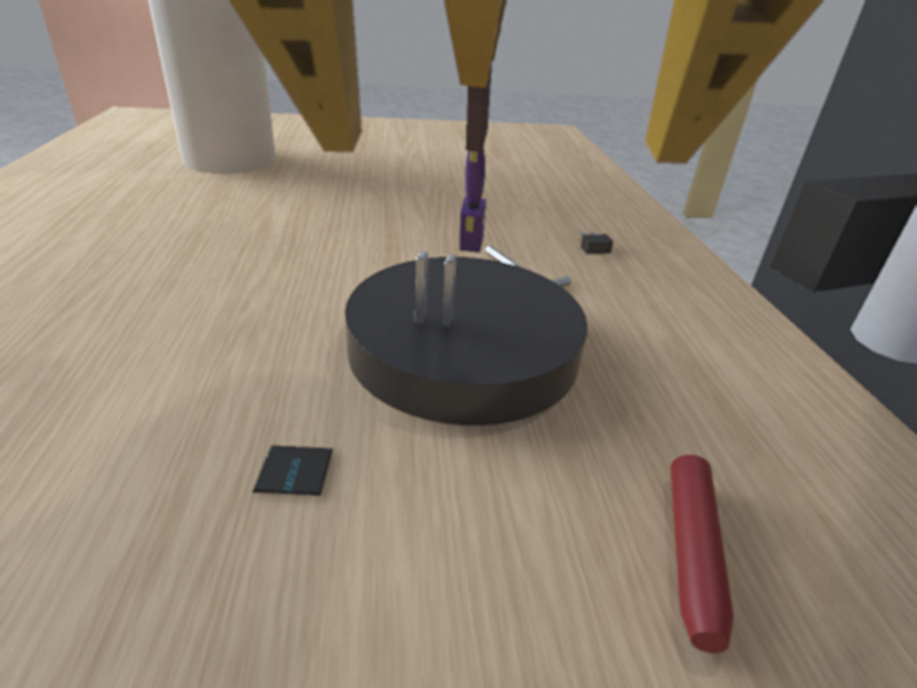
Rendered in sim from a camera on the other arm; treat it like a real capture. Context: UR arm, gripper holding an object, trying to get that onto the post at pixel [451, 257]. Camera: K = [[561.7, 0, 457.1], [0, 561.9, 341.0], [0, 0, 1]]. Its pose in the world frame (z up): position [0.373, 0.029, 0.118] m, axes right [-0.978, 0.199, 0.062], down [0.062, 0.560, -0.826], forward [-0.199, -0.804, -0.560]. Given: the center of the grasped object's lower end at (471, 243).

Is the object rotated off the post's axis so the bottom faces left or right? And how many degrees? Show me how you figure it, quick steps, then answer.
Bottom at (471, 243)
50 mm back along its center line: (477, 123)
If it were straight, that would be at (482, 114)
The difference has a component of 4.3 px left
At about 2.83 px/mm, that's 4.3 / 2.83 = 1.5 mm
Its upper end leans asin(1.5 / 50) = 2° that way, so its bottom points right
=> right, 2 degrees

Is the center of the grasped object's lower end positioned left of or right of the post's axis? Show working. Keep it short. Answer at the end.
Bottom at (471, 243), post at (451, 257)
Gap along the axis ≈ 4.3 mm
Pushed straight on, it lands at (470, 252)
Its miss has a component of 19.5 px right
Scale that way ≈ 2.44 px/mm
Offset = 19.5 / 2.44 = 8.0 mm
=> right

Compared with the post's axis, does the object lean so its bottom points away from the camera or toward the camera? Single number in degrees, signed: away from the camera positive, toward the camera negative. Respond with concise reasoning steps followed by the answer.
If it were straight, the object would be seen about 66° from end-on
It's seen about 55° from end-on
Its upper end leans 66 - 55 = 11° toward the camera, so its bottom points away from the camera
=> 11

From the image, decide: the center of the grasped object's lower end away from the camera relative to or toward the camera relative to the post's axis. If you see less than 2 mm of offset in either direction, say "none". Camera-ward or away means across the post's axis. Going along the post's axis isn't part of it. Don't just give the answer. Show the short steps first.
Bottom at (471, 243), post at (451, 257)
Gap along the axis ≈ 4.3 mm
Pushed straight on, it lands at (470, 252)
Its miss has a component of 5.9 px away from the camera
Scale that way ≈ 1.06 px/mm
Offset = 5.9 / 1.06 = 5.6 mm
=> away

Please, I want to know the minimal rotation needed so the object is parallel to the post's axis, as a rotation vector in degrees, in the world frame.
[10, -4, 0]

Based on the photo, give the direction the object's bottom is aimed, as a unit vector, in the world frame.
[-0.07, -0.18, -0.98]

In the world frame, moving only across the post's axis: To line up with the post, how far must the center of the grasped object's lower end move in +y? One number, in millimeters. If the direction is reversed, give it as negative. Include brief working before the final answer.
Move right ≈ -8.0 mm, along [-0.97, 0.24, 0.00]
Move away from the camera ≈ -5.6 mm, along [-0.24, -0.97, 0.00]
y: -8.0 × 0.24 + -5.6 × -0.97 = 3.5 mm
=> 3.5

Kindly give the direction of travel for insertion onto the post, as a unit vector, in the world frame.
[0.00, 0.00, -1.00]

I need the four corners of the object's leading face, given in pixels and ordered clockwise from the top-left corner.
(463, 233), (484, 235), (480, 253), (458, 251)

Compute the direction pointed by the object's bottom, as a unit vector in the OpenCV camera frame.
[-0.02, 0.70, 0.71]

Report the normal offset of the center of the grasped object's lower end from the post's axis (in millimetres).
9.8 mm
